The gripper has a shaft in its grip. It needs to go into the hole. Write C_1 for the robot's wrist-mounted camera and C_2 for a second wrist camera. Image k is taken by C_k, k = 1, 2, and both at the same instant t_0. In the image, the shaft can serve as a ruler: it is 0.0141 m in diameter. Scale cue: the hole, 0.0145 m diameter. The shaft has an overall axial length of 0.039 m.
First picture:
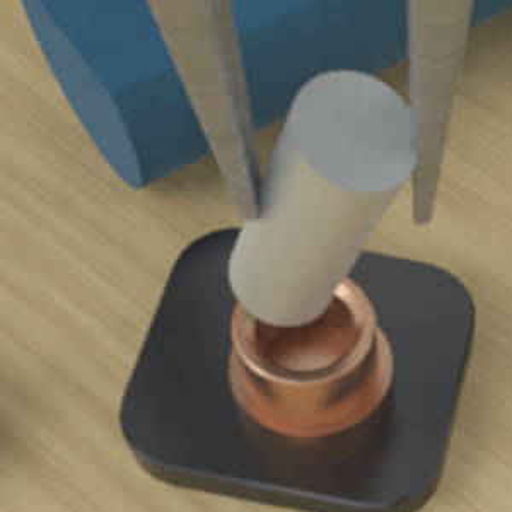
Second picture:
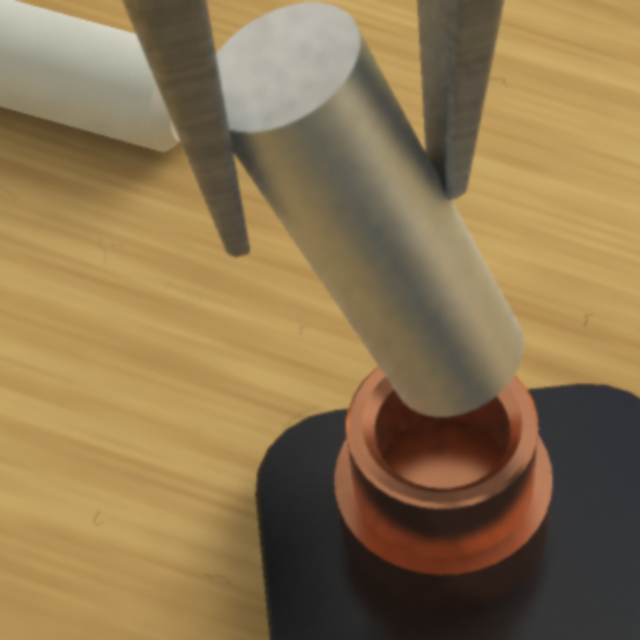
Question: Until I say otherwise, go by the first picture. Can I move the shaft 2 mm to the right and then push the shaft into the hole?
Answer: Not yet. Swing the shaft's top 16° to the left and 15° further from the camera, pivoting on its tip. Then make that move, and push it straight in.
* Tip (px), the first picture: (282, 276)
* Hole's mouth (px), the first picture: (303, 322)
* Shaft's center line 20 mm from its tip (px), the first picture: (315, 211)
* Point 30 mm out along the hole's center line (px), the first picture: (280, 182)
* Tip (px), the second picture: (458, 358)
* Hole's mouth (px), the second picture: (442, 423)
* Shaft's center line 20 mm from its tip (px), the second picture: (377, 225)
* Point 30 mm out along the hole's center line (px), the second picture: (437, 242)
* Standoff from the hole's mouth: 11 mm
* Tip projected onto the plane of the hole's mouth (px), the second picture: (459, 417)
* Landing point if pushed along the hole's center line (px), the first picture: (290, 322)
